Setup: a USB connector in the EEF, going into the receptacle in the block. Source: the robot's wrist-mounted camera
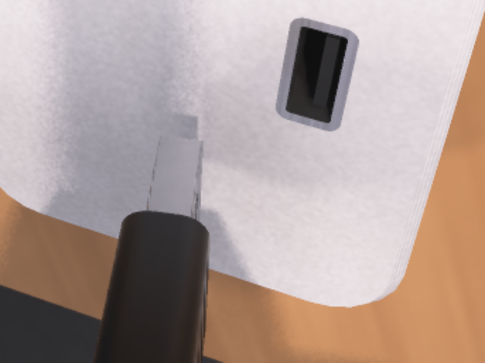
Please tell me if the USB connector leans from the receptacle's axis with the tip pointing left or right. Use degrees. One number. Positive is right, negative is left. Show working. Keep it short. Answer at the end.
Tip at (180, 177)
20 mm back along its center line: (153, 349)
If it were straight, that would be at (116, 345)
The difference has a component of 36.2 px right
At about 11.29 px/mm, that's 36.2 / 11.29 = 3.2 mm
Its tail end leans asin(3.2 / 20) = 9° that way, so its tip points left
So: -9
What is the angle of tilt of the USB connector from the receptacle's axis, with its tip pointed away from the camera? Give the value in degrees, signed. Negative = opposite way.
3
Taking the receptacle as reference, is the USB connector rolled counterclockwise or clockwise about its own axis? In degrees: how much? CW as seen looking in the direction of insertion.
Counterclockwise, 4°
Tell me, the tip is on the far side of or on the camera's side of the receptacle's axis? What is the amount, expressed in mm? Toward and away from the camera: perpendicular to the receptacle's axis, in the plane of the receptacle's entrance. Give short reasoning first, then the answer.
Tip at (180, 177), receptacle at (315, 75)
Gap along the axis ≈ 7.0 mm
Pushed straight in, it lands at (198, 129)
Its miss has a component of 91.0 px away from the camera
Scale that way ≈ 6.64 px/mm
Offset = 91.0 / 6.64 = 13.7 mm
So: Far side, 13.7 mm
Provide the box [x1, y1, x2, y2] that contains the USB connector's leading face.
[158, 133, 203, 219]
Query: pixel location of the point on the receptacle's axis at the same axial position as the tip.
(302, 125)
